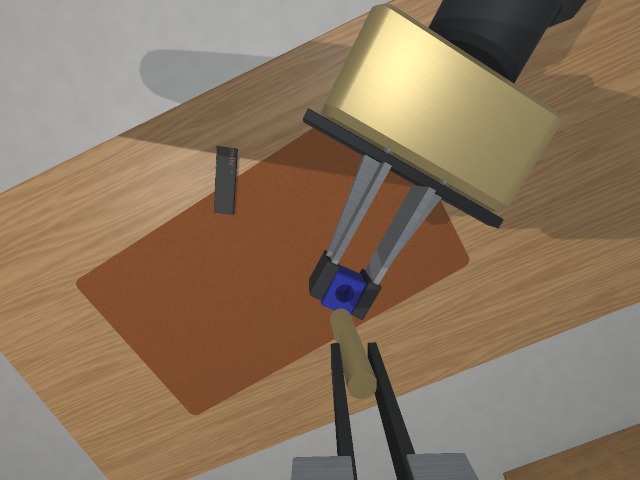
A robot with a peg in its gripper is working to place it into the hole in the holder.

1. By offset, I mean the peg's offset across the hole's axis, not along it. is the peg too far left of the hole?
yes

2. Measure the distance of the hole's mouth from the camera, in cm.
17.5 cm

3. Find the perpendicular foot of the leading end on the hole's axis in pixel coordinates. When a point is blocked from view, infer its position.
x=349, y=308

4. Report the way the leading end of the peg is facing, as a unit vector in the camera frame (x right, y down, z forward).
[-0.09, -0.23, 0.97]

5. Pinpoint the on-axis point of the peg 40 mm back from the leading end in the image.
x=356, y=368

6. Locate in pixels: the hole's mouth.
x=344, y=293

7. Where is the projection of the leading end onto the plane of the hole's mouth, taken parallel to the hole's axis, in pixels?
x=336, y=302

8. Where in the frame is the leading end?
x=340, y=318

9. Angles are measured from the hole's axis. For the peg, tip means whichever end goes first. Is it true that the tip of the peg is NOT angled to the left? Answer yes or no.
no

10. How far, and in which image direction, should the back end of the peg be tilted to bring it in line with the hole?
2° to the left

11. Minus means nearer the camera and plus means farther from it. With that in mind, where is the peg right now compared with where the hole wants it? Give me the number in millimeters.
+3.7 mm

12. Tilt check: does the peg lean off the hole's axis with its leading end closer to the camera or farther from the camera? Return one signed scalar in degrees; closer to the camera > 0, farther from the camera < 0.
+1

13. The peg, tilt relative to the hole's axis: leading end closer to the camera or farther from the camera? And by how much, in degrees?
Closer, 1°

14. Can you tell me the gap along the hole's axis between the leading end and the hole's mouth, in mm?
19.5 mm
